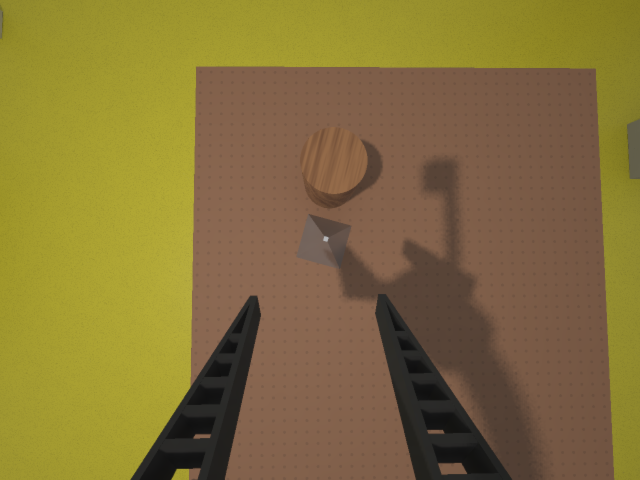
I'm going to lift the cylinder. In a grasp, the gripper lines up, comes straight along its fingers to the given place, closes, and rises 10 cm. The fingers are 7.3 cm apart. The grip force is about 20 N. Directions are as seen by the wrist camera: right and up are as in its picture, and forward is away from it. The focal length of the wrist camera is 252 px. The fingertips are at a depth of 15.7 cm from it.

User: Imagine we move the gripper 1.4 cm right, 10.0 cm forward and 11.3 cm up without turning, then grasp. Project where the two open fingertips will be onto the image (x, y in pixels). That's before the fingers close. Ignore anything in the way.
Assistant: (296, 169) and (367, 168)

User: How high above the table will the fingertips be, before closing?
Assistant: 6.8 cm

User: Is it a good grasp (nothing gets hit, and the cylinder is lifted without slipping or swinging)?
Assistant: Yes.

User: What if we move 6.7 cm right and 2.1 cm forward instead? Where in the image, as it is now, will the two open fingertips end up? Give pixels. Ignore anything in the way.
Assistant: (361, 297) and (464, 296)

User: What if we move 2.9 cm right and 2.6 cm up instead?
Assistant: (305, 263) and (422, 262)
